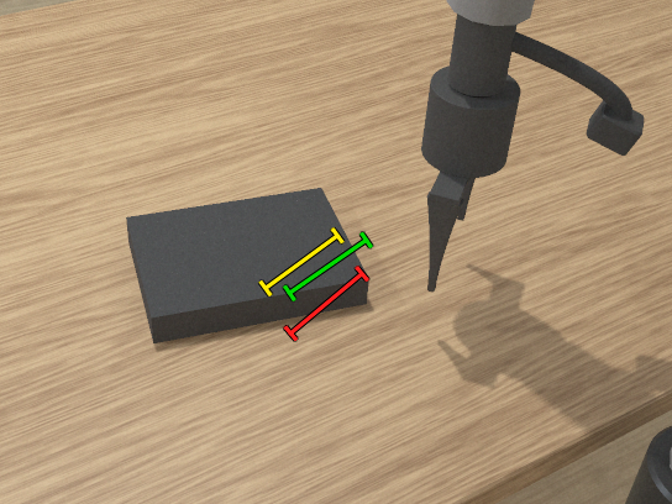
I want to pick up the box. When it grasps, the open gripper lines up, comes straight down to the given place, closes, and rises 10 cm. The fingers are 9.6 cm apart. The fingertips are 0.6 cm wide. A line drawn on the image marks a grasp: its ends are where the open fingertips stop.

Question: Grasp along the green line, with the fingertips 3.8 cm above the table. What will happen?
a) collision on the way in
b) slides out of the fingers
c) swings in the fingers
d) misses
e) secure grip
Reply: d
